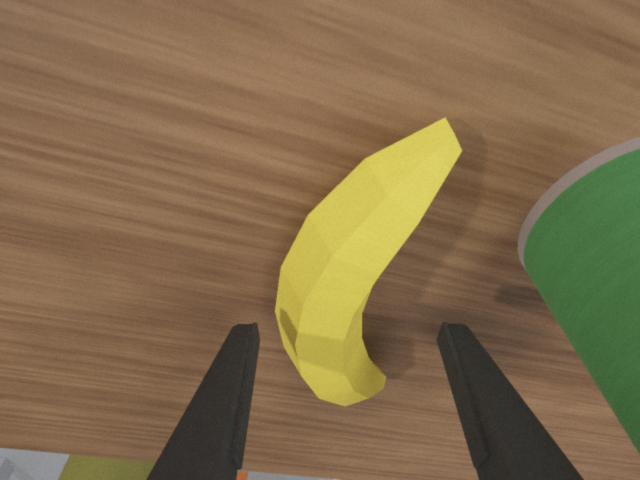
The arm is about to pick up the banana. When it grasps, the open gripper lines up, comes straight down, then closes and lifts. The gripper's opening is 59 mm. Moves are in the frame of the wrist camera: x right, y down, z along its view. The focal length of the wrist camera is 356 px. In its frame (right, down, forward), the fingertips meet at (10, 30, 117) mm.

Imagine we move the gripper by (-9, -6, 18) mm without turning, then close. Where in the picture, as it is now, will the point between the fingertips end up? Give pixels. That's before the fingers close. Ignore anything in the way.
(320, 303)

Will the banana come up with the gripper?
Yes
